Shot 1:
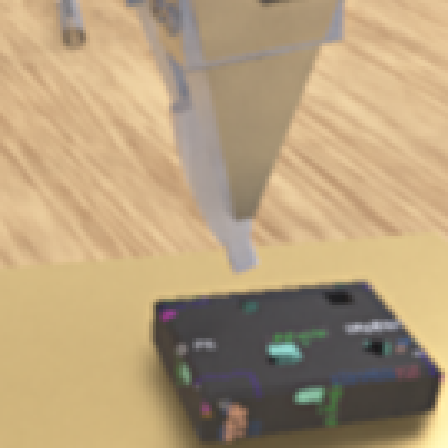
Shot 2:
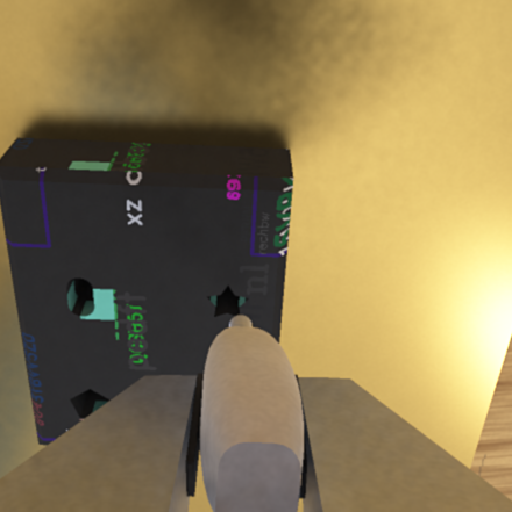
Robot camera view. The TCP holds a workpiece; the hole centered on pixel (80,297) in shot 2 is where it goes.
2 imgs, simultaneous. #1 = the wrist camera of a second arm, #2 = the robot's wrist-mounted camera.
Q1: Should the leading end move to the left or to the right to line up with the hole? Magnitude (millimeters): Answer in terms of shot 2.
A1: left, 26 mm

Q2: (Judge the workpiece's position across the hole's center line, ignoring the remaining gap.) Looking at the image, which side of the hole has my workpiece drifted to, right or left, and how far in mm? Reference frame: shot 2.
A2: Right, 26 mm

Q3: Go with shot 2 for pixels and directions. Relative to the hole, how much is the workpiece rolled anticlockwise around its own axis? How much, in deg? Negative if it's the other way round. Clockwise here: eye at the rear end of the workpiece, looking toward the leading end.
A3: -2

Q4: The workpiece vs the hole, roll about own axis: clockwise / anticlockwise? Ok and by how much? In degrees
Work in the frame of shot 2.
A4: clockwise, 2°

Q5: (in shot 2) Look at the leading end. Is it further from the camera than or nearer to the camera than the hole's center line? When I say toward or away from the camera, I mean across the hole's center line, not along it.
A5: nearer

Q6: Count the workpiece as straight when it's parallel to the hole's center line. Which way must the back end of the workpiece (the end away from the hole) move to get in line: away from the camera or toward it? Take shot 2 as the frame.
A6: Away from the camera

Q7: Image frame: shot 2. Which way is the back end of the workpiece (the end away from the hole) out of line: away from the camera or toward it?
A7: Toward it
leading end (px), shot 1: [245, 267]
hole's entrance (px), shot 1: [282, 358]
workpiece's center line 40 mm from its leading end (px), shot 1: [195, 122]
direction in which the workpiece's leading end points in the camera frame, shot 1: [0.31, 0.69, 0.65]
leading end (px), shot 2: [239, 336]
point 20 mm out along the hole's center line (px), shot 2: [49, 379]
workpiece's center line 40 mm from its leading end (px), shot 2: [254, 463]
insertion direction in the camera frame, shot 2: [0.01, -0.49, 0.87]
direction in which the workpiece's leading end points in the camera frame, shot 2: [-0.04, -0.14, 0.99]
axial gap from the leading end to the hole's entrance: 10 mm
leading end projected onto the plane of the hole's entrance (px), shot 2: [240, 297]
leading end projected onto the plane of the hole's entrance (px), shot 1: [242, 303]

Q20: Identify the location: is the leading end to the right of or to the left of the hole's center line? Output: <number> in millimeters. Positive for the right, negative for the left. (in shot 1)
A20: -12

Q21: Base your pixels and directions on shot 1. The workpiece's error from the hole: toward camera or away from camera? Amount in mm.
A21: Away from camera, 25 mm.

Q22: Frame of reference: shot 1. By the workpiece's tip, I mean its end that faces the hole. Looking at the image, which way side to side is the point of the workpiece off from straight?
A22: Right

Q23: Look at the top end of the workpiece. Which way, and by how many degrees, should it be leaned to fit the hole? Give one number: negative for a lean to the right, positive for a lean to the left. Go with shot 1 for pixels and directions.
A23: -21°
